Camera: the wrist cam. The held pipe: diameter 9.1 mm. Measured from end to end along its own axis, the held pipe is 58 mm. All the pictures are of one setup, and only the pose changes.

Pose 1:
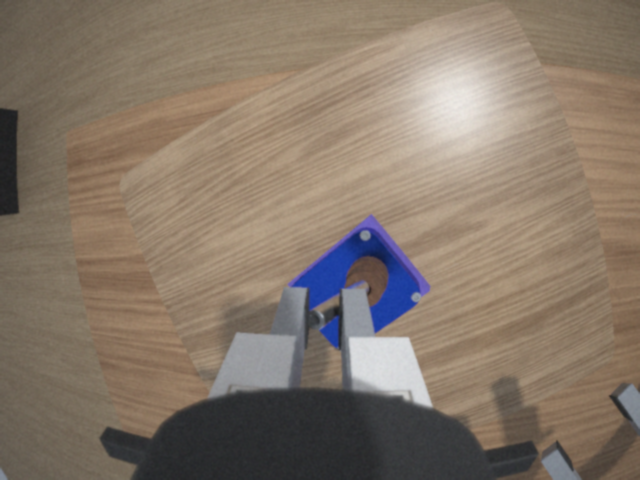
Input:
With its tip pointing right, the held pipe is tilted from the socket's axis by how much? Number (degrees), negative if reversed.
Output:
14
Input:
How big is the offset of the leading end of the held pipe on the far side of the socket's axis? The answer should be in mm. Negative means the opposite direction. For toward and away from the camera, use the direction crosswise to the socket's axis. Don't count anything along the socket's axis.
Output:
-4.1
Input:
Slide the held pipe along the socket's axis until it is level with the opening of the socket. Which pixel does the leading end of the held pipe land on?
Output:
(363, 283)
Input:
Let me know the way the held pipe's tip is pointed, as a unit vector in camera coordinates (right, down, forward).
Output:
[0.45, -0.11, 0.88]
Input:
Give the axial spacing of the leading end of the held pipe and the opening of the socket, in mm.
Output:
7.5 mm

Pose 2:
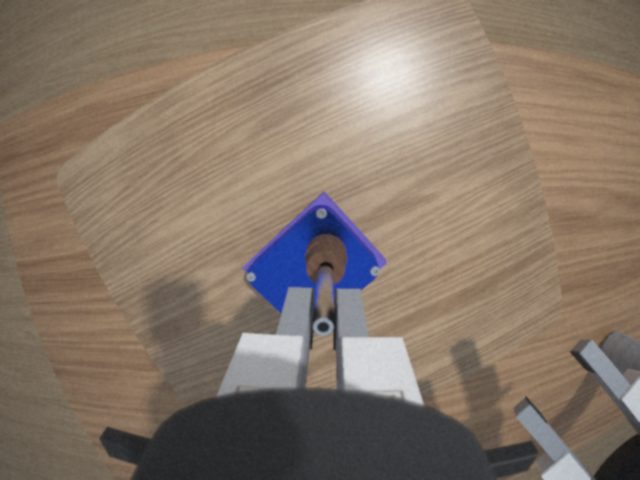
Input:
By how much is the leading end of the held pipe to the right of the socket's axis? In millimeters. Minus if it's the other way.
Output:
0.0
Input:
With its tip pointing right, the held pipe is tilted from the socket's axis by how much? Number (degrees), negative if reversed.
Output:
0
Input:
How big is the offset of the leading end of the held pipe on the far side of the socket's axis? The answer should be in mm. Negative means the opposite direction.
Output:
0.0
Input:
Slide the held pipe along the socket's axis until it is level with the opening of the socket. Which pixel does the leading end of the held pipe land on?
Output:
(325, 269)
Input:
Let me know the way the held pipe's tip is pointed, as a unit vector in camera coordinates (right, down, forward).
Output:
[0.03, -0.30, 0.95]
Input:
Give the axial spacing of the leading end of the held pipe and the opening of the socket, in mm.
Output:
7.1 mm

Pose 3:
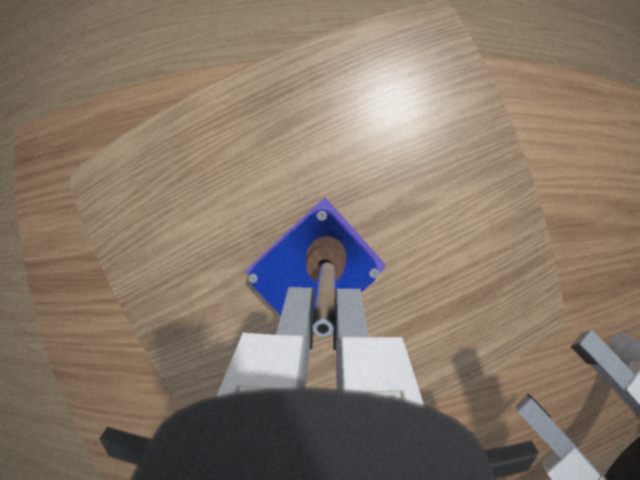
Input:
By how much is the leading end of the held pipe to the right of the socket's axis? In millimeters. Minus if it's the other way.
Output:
1.8
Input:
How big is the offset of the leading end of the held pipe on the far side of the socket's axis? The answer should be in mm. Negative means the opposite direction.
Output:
-2.0
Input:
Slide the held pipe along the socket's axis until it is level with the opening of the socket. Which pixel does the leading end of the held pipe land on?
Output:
(328, 263)
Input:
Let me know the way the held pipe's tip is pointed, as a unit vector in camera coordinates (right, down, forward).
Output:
[0.05, -0.34, 0.94]
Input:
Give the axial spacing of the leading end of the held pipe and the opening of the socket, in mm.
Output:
13.5 mm

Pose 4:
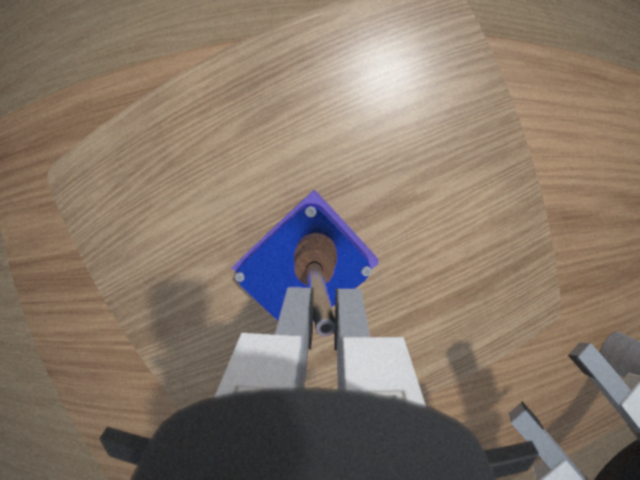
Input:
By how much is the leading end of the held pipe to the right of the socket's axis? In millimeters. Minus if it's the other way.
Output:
0.0
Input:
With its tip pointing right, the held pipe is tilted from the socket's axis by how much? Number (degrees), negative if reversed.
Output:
-8
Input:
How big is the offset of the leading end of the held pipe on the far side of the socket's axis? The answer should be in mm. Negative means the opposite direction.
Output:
0.0
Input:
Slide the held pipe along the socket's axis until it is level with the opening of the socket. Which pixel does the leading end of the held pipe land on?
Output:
(314, 269)
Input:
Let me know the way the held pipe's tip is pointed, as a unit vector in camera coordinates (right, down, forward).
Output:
[-0.10, -0.34, 0.93]
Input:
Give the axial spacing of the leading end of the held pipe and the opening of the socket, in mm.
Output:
1.9 mm

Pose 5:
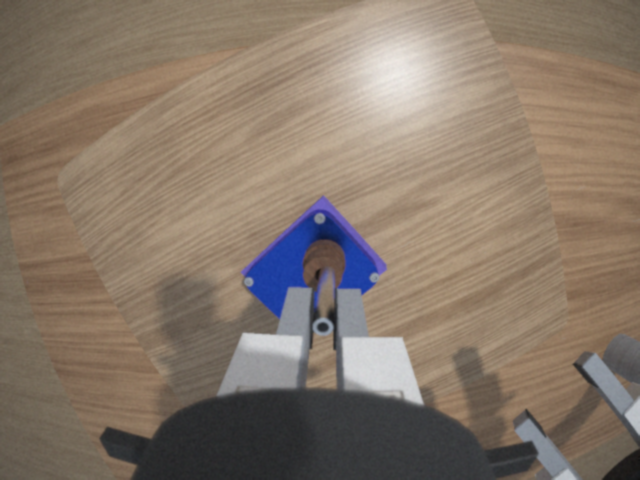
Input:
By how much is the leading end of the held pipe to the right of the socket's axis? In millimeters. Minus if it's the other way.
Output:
2.7
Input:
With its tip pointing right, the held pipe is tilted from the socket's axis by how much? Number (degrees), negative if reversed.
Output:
0
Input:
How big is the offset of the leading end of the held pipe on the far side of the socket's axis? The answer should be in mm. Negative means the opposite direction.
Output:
-2.8
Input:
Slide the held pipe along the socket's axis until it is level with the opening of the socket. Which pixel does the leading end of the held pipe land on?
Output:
(327, 271)
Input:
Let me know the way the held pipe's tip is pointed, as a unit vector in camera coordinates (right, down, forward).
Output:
[0.05, -0.30, 0.95]
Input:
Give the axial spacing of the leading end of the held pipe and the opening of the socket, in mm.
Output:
1.9 mm

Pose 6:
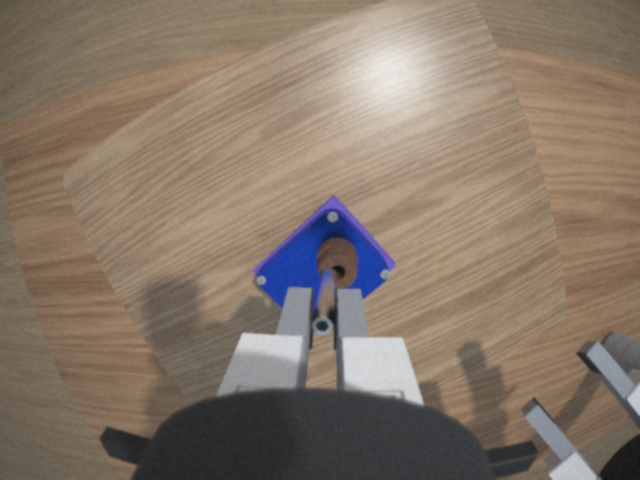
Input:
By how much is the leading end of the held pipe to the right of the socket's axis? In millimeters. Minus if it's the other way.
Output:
-4.8
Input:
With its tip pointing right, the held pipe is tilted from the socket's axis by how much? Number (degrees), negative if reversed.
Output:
3
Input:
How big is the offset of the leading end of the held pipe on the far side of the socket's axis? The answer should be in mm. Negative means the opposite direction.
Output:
-1.4
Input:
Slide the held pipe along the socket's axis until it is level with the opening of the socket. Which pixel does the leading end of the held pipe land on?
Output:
(329, 270)
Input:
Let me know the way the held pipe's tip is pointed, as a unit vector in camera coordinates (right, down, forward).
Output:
[0.08, -0.27, 0.96]
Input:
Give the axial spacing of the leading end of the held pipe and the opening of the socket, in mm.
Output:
7.8 mm
